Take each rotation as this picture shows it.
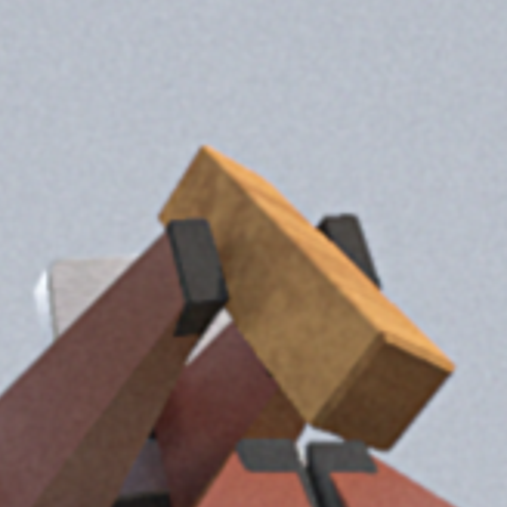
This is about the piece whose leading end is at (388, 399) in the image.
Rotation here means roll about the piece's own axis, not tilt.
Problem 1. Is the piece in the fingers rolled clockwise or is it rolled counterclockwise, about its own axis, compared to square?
Clockwise
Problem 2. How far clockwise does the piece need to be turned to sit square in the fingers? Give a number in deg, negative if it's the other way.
-27
